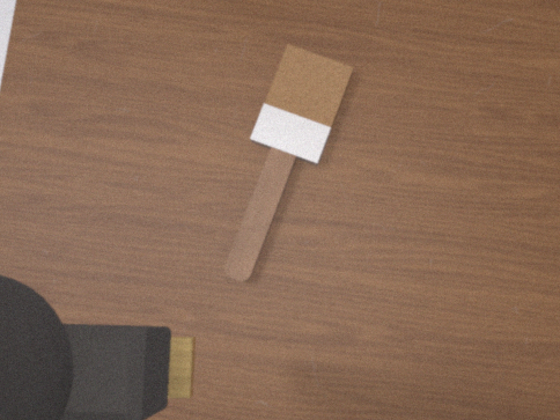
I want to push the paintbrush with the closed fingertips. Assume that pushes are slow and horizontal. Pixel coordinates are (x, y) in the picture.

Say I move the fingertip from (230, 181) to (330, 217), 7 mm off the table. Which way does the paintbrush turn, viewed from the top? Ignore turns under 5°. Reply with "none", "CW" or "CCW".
CCW

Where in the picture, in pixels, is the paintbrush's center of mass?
(287, 145)

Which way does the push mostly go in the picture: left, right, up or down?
right
